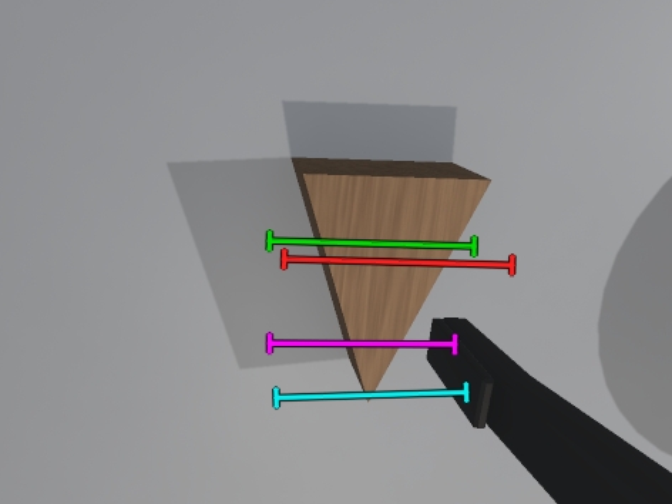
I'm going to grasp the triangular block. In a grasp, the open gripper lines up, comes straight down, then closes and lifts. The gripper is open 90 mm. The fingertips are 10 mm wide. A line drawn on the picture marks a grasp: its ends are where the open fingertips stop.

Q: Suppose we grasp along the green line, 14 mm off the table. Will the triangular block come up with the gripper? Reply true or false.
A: true
